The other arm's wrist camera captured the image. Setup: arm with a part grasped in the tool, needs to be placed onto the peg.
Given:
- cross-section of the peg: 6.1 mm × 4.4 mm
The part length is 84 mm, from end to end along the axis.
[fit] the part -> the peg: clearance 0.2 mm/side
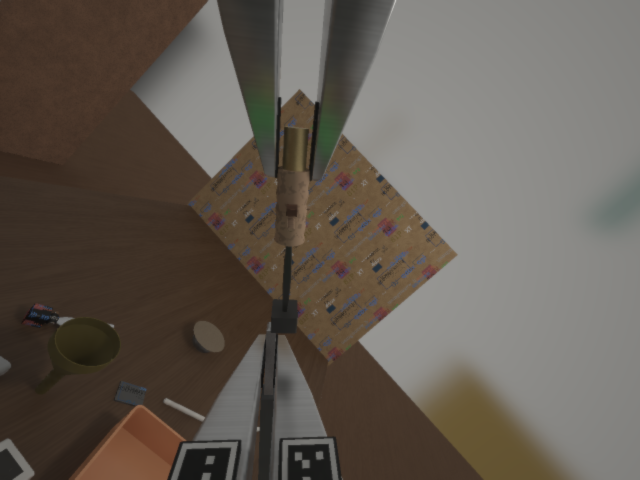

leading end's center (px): (283, 323)
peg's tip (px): (271, 325)
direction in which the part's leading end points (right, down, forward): [-0.10, 0.91, 0.41]
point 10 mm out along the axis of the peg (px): (272, 307)
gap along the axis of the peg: 2.0 mm
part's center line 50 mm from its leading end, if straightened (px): (290, 220)
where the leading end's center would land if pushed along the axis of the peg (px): (283, 327)

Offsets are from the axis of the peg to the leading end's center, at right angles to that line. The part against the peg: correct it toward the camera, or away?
away

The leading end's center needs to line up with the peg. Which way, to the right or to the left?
left

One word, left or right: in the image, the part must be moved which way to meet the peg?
left

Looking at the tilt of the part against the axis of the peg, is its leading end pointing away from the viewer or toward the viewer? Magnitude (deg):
away, 2.7°

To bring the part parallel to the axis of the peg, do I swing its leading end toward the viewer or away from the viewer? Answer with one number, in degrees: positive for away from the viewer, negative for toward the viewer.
-2.7
